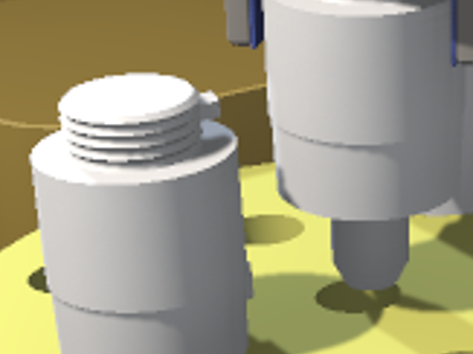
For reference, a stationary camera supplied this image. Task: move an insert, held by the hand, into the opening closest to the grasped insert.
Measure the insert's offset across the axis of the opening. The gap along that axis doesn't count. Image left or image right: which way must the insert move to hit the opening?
Image left

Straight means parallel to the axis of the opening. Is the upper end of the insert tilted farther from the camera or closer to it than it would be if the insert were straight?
closer

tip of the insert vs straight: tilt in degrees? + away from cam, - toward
+3°

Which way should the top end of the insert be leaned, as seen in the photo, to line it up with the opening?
Left

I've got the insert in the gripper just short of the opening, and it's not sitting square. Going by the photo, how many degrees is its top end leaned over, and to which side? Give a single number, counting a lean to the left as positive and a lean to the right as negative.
-2°
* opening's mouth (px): (358, 295)
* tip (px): (371, 278)
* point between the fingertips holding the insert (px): (365, 41)
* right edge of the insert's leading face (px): (398, 277)
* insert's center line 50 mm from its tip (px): (365, 72)
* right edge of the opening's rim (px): (402, 292)
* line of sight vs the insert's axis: 64 degrees
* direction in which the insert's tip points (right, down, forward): [0.00, 0.85, 0.52]
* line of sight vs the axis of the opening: 67 degrees
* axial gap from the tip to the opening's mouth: 4 mm
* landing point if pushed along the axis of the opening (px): (372, 293)
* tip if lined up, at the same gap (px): (358, 280)
